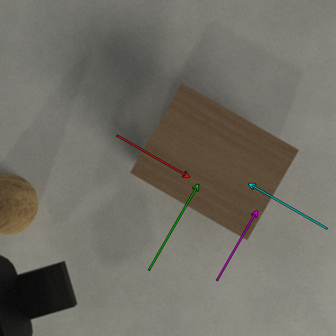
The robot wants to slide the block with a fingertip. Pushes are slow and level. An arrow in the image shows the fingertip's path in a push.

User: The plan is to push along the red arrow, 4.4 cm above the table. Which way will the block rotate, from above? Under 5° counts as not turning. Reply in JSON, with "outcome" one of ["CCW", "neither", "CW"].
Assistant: {"outcome": "CCW"}
